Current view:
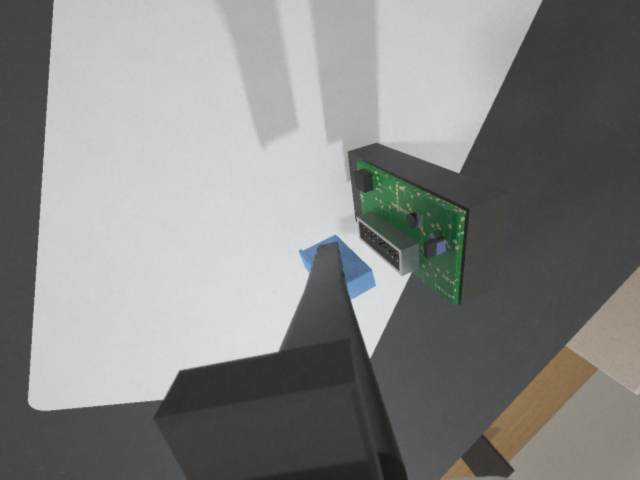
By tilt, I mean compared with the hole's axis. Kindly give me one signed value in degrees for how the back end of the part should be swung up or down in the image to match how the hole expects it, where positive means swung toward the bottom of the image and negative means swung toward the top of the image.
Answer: -6°

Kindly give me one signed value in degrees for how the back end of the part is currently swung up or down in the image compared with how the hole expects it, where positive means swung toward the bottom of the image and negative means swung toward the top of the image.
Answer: +6°

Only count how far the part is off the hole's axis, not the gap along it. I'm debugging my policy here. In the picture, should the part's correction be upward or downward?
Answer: Upward

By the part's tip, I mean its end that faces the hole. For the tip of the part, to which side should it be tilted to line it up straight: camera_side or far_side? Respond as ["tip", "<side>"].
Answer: ["tip", "far_side"]

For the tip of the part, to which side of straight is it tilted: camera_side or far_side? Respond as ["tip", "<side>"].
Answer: ["tip", "camera_side"]

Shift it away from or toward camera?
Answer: Away

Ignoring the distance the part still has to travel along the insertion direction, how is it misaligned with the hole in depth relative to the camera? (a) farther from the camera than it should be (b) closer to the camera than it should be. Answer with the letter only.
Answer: b

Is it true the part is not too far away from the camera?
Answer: Yes
